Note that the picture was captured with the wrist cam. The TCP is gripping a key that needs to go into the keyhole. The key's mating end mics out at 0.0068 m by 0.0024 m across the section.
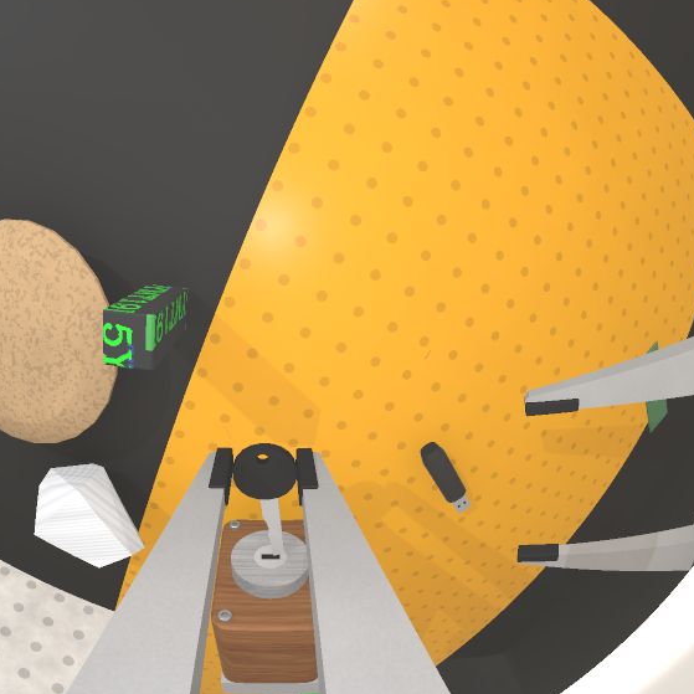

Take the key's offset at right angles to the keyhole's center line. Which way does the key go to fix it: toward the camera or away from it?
Toward the camera, 2 mm.
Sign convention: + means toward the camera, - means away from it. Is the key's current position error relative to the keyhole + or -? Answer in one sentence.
The error is -.
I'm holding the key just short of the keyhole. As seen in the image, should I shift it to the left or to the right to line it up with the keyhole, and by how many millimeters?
To the left, 2 mm
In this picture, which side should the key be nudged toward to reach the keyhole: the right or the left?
It should be nudged toward the left.
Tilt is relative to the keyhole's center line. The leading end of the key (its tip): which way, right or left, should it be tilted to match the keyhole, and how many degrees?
Left, 5.6°
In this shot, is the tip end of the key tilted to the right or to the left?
It's tilted to the right.
